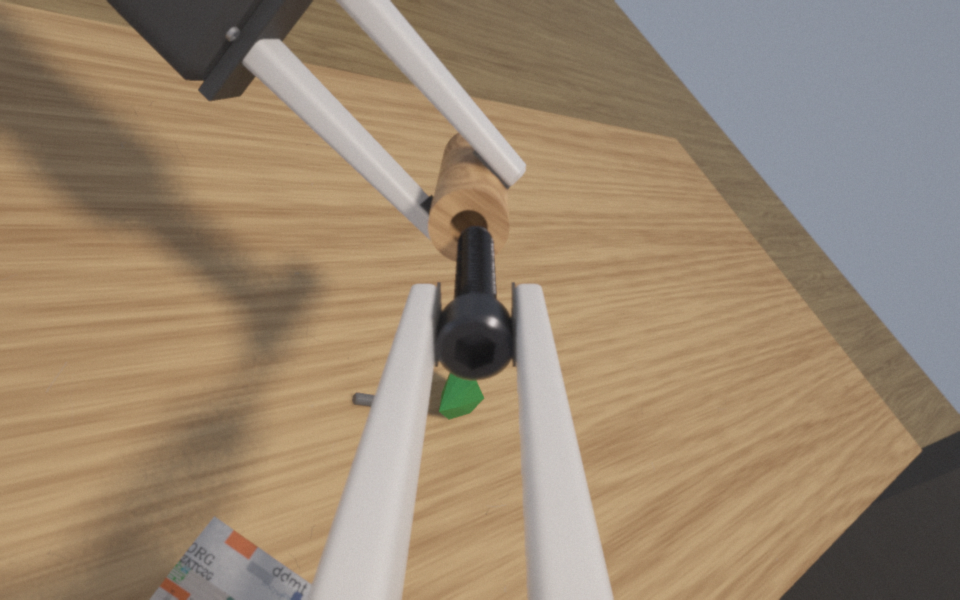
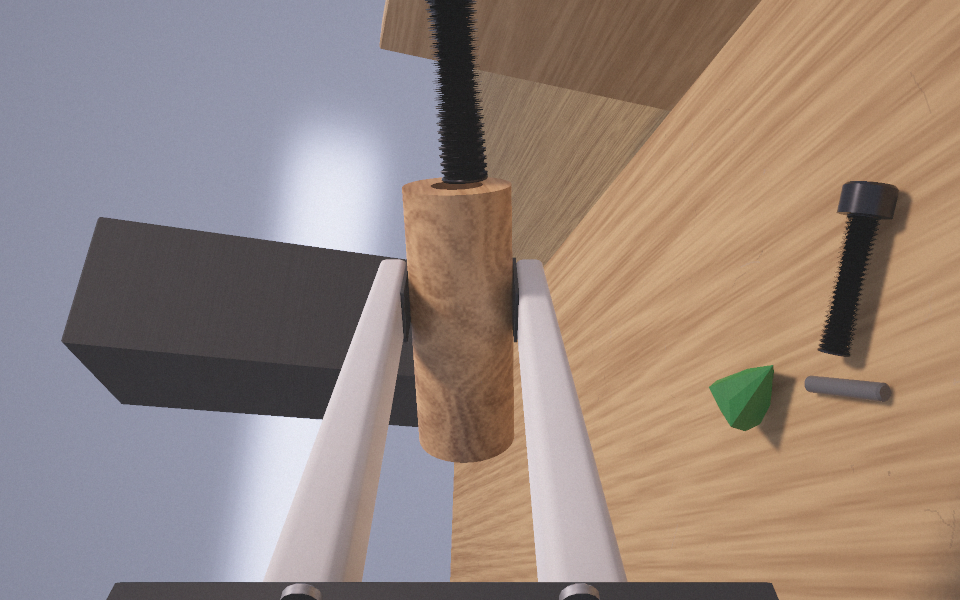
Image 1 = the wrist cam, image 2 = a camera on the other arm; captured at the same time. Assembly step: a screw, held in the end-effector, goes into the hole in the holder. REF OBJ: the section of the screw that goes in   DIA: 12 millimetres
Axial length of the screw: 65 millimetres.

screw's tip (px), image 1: [475, 242]
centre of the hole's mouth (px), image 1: [468, 227]
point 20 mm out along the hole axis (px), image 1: [466, 255]
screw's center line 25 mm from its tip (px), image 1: [475, 275]
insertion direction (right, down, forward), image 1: [0.02, -0.51, 0.86]
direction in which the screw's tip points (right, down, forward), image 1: [0.00, -0.47, 0.88]
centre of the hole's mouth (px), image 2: [456, 185]
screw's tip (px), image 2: [464, 179]
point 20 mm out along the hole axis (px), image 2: [453, 98]
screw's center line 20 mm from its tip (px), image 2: [458, 95]
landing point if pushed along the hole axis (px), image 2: [465, 181]
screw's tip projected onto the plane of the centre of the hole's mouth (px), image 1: [475, 241]

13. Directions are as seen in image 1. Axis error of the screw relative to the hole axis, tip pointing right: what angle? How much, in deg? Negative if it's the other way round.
-1.2

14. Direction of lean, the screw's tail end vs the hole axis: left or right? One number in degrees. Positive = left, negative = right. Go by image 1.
-1.2

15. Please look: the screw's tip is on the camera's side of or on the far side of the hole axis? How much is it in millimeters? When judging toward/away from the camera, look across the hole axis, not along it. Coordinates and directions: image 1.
5 mm to the far side

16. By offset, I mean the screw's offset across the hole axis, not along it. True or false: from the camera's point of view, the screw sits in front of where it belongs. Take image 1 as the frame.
False

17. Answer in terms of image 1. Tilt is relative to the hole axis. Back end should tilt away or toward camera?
away

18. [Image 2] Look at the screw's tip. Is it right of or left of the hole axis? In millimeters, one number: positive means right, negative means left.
2

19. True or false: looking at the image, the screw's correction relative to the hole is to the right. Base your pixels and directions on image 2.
False
